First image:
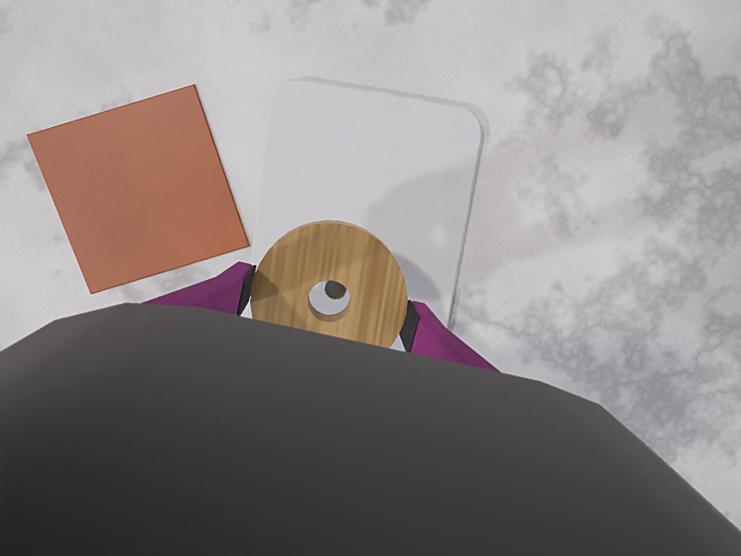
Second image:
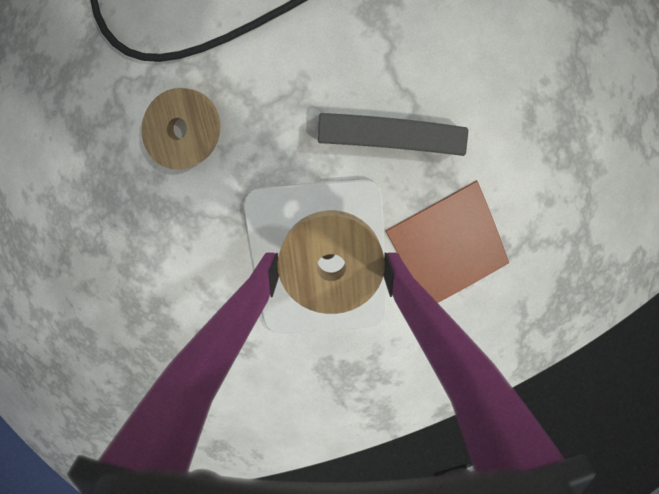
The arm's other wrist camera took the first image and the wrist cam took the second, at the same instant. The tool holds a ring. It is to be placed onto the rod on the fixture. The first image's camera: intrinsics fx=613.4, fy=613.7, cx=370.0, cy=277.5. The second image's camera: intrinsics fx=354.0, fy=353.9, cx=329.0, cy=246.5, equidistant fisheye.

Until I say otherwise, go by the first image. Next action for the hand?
Move the ring 2 mm to the right. Then guide it straight on.
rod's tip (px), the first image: (335, 288)
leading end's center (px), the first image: (329, 294)
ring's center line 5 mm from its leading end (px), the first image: (329, 298)
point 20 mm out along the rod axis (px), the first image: (335, 302)
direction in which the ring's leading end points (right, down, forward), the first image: [-0.06, -0.19, 0.98]
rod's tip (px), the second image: (327, 252)
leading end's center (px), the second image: (331, 259)
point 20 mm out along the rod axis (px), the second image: (326, 269)
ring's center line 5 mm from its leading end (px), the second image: (331, 263)
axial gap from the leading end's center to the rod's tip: 10 mm
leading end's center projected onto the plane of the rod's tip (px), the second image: (331, 252)
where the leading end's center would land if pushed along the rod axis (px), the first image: (329, 288)
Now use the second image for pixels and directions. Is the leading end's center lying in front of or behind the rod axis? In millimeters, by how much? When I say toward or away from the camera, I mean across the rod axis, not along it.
0 mm
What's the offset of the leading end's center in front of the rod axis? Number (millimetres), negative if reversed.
0
